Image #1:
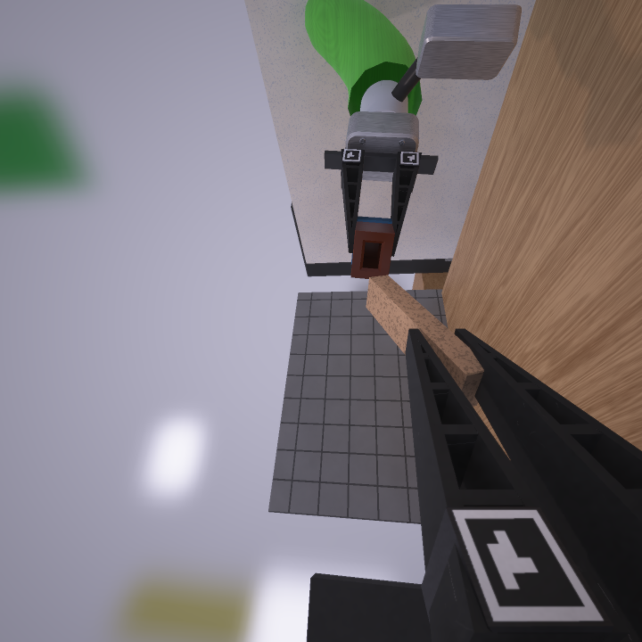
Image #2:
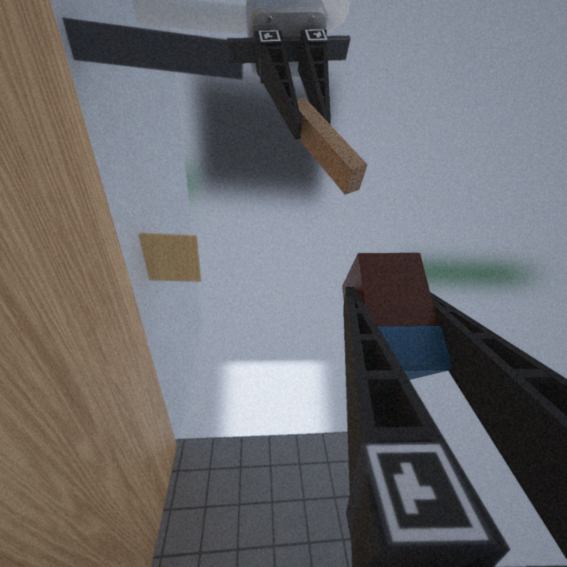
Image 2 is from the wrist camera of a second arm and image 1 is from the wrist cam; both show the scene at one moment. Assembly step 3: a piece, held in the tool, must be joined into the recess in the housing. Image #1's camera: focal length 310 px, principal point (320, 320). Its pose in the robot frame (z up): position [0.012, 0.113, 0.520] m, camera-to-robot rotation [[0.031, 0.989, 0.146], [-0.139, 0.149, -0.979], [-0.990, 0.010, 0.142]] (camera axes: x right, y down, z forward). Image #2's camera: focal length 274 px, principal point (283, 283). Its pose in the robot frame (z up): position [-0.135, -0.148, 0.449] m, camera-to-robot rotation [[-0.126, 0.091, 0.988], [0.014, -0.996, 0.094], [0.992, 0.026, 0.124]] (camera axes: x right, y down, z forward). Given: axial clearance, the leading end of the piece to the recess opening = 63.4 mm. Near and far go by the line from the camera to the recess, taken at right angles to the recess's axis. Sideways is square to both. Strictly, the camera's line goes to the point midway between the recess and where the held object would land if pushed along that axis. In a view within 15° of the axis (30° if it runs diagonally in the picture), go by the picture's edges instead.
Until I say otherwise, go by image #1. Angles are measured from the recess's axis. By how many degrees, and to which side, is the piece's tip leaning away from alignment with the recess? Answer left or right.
24.0 degrees, left
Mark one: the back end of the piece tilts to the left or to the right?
right
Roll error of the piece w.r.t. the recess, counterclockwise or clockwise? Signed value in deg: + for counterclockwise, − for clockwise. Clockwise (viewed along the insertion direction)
2.0
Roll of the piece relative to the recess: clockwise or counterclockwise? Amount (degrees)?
counterclockwise, 2.0 degrees
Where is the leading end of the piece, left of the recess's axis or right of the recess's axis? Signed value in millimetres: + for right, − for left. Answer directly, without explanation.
2.2
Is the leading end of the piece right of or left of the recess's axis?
right
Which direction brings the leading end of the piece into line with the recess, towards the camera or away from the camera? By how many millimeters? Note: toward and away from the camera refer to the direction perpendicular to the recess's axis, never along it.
towards, 1.6 mm
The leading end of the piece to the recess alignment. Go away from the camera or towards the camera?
towards
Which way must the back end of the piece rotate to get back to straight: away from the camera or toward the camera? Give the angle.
Toward the camera, 8.2°
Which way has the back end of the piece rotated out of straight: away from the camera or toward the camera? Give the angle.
Away from the camera, 8.2°
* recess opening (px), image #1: (371, 256)
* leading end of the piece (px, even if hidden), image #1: (376, 291)
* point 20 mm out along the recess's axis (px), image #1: (371, 264)
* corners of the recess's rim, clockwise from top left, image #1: (365, 242), (381, 244), (378, 269), (362, 268)
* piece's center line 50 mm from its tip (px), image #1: (424, 341)
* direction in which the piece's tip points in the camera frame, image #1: [-0.29, -0.53, 0.80]
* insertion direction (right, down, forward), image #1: [0.14, -0.47, 0.87]
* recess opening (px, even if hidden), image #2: (376, 270)
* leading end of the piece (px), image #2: (356, 180)
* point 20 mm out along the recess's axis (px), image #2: (370, 238)
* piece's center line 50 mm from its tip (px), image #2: (317, 136)
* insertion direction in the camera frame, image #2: [0.01, 0.91, -0.42]
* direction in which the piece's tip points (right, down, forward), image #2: [0.43, 0.79, -0.44]
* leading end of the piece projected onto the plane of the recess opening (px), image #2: (371, 271)
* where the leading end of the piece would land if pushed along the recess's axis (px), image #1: (374, 258)
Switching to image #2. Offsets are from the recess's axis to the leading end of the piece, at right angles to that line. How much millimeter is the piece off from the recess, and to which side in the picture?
2.7 mm to the left
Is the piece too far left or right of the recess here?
left
